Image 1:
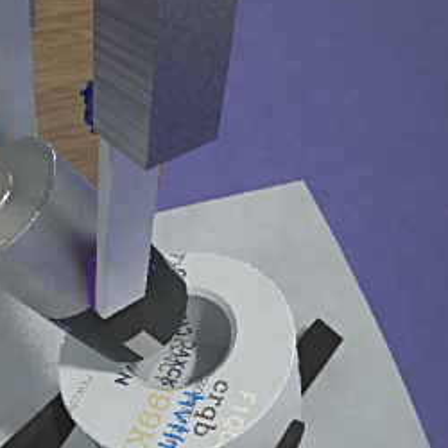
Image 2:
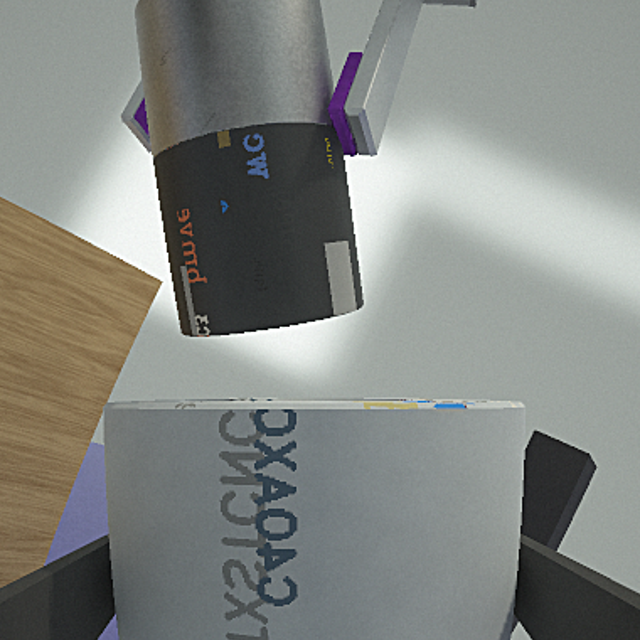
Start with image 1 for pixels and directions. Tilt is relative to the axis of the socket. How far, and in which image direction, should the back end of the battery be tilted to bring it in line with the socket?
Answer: 16° to the right
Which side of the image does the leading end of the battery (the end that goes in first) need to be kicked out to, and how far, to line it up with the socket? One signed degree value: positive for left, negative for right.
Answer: 16°
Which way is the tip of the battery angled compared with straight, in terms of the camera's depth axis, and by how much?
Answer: Away from the camera, 3°
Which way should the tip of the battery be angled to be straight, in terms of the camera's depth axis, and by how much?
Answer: Toward the camera, 3°
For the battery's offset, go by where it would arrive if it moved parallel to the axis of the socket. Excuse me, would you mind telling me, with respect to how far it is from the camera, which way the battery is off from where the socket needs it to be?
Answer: Too far from the camera
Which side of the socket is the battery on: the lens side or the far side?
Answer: the far side
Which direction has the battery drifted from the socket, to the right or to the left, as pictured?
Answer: It has drifted to the left.
